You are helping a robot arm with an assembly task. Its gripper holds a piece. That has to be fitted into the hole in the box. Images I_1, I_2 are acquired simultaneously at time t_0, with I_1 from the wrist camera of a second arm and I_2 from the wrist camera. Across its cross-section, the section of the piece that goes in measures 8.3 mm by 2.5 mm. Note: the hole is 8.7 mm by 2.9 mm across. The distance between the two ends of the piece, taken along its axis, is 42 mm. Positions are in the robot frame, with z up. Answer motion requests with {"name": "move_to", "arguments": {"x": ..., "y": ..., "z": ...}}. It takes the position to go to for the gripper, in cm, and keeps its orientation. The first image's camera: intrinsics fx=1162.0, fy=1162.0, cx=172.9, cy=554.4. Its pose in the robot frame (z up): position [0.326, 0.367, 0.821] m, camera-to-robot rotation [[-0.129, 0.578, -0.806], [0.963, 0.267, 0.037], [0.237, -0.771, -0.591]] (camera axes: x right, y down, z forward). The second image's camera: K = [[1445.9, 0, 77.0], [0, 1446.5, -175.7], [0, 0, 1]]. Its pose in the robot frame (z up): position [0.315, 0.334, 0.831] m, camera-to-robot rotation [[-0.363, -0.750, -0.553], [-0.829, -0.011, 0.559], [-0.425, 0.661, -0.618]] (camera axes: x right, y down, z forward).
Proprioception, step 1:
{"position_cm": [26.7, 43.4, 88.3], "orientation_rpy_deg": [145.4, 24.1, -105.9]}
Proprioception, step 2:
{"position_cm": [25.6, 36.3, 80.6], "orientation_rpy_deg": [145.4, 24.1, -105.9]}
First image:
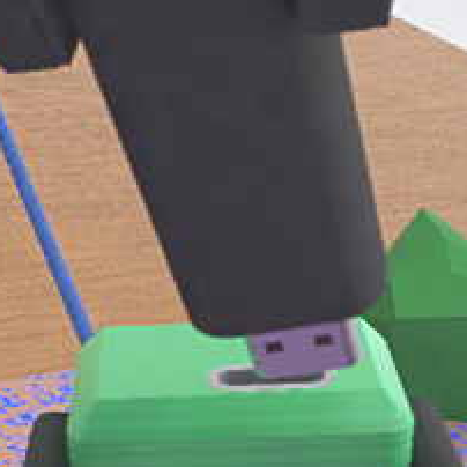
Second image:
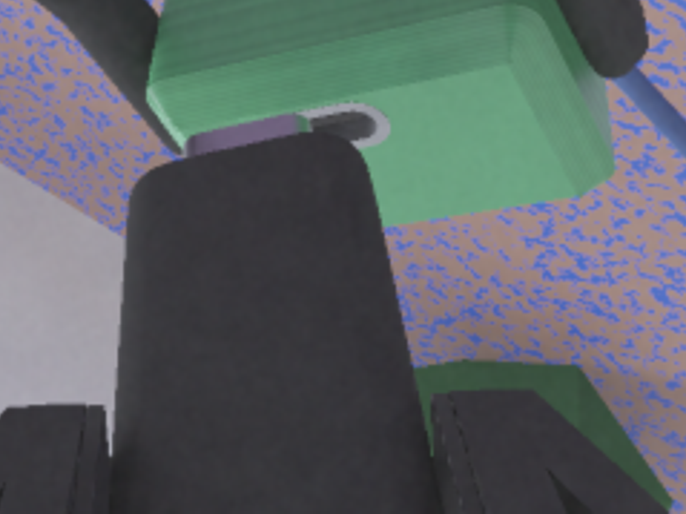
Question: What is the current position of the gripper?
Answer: [25.6, 36.3, 80.6]
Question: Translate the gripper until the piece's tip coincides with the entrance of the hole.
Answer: {"name": "move_to", "arguments": {"x": 25.2, "y": 36.1, "z": 80.2}}
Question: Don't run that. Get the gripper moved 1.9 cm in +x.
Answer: {"name": "move_to", "arguments": {"x": 27.5, "y": 36.3, "z": 80.6}}
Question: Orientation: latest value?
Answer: [145.4, 24.1, -105.9]
